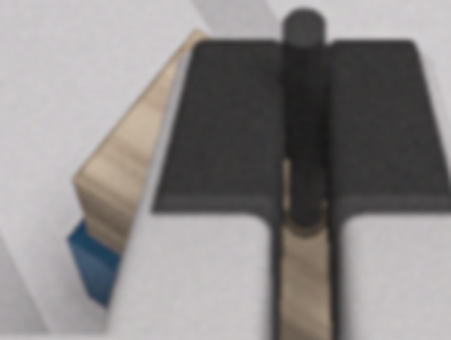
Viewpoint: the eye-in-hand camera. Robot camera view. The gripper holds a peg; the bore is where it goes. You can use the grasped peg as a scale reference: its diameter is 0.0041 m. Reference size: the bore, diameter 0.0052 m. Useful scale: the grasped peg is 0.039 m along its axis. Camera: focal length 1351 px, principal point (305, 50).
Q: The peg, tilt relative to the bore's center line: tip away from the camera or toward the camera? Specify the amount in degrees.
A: 0°

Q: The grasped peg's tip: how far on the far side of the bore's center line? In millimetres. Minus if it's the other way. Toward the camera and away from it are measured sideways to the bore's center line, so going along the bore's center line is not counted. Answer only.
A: -1.4

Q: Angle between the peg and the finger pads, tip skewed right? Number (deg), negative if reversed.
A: 0

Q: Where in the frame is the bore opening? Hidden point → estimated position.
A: (305, 218)

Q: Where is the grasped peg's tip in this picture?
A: (306, 211)

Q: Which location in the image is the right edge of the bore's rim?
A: (328, 218)

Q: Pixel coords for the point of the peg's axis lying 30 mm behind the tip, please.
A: (304, 78)

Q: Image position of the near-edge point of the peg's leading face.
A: (306, 228)

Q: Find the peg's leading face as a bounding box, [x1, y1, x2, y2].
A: [287, 195, 324, 228]

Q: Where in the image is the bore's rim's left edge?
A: (283, 218)

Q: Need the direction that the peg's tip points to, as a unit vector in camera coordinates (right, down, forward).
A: [0.00, 0.51, 0.86]

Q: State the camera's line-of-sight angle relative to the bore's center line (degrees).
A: 24°

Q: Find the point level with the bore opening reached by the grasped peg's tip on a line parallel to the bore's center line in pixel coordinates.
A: (306, 229)

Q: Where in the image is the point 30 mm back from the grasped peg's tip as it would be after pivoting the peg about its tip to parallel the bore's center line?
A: (305, 77)
